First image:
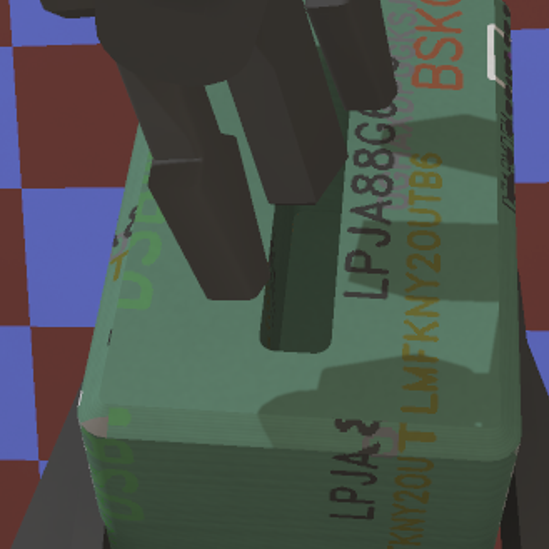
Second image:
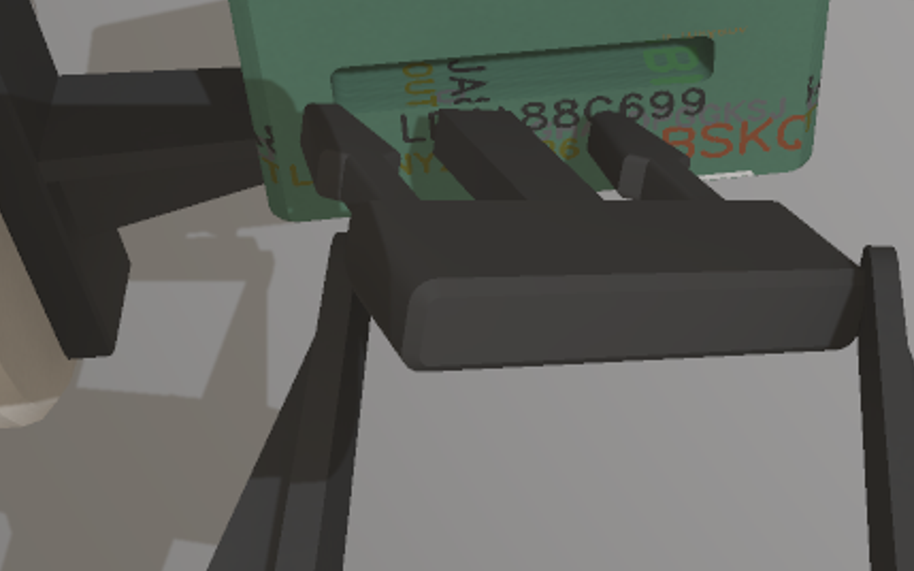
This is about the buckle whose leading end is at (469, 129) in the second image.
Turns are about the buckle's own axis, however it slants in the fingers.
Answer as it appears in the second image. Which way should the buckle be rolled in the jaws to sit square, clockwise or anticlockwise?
anticlockwise

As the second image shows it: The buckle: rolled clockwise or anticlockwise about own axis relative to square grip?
clockwise
